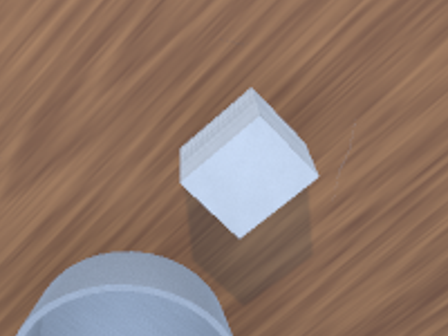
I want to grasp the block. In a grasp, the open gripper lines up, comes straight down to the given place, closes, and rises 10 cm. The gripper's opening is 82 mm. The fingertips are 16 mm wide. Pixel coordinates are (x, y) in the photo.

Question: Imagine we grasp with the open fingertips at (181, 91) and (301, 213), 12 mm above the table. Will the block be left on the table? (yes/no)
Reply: no
